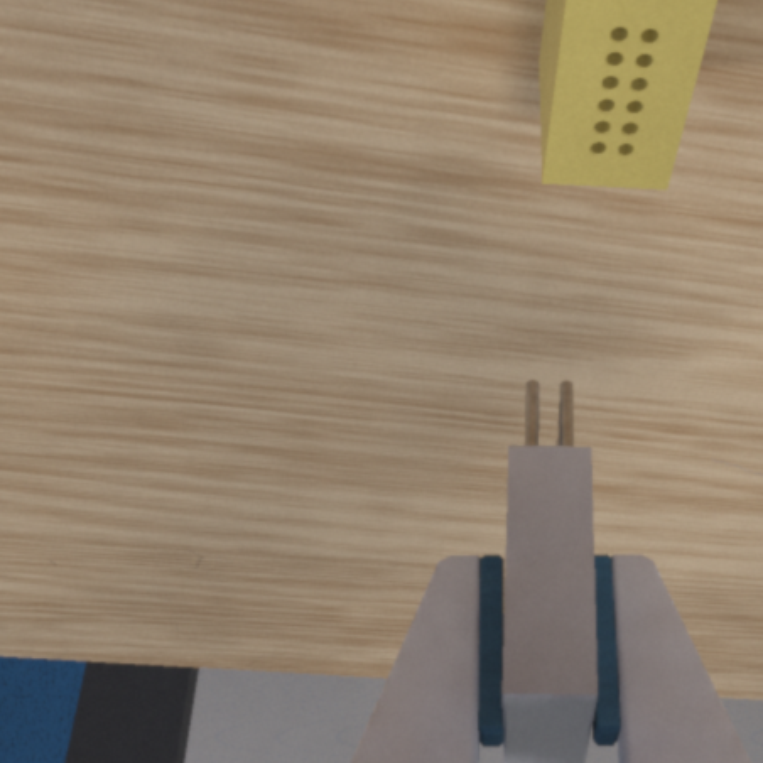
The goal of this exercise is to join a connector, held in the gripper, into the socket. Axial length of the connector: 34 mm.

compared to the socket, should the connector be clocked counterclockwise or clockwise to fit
clockwise

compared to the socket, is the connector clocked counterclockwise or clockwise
counterclockwise

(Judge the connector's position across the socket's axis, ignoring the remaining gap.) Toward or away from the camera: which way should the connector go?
Toward the camera

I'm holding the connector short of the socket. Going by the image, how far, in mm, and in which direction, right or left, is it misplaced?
11 mm, left

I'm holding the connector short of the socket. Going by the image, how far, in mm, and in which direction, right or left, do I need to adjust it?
11 mm, right
